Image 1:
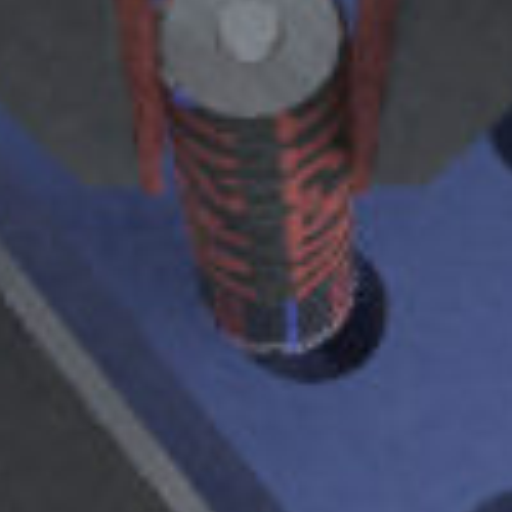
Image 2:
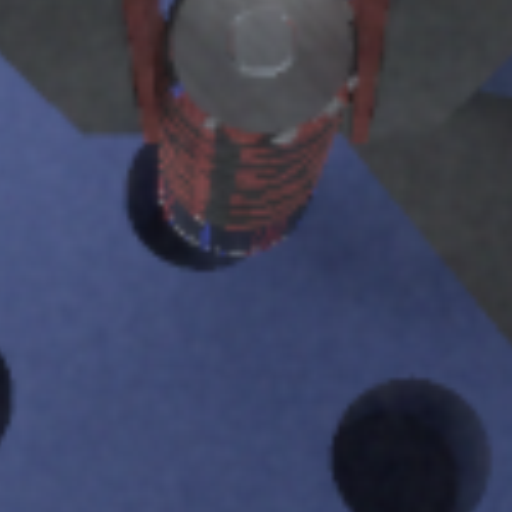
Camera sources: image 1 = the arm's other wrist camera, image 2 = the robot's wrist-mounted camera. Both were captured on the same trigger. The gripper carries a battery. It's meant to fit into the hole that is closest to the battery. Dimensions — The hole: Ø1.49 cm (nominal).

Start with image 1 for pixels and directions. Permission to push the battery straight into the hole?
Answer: Not yet. Swing the battery's tail end 2.7° right, pivoting on its leading end. Shift the battery 3.2 mm right. Then push it straight in.
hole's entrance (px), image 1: [310, 308]
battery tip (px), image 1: [276, 283]
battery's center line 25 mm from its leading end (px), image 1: [265, 174]
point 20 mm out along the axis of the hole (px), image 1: [315, 227]
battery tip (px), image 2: [235, 180]
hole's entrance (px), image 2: [202, 193]
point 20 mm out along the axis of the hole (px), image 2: [197, 150]
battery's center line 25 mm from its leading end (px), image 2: [246, 121]
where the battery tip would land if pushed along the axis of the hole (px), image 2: [235, 193]
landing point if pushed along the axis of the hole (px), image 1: [276, 308]
